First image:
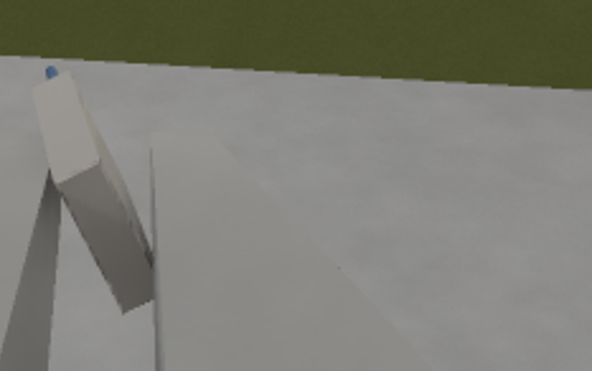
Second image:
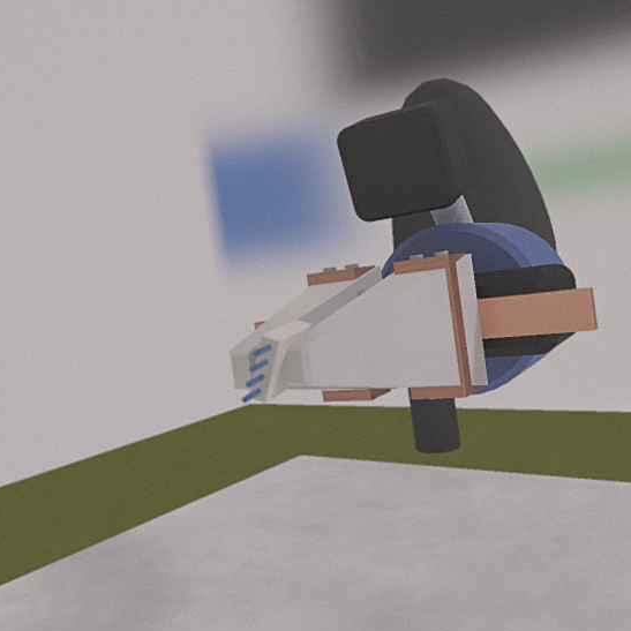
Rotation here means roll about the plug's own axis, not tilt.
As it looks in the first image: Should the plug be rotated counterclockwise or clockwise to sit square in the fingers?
clockwise
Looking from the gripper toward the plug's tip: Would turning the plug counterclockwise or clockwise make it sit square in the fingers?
clockwise
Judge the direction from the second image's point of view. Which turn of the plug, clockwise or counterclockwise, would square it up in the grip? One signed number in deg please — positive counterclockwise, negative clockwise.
23.7
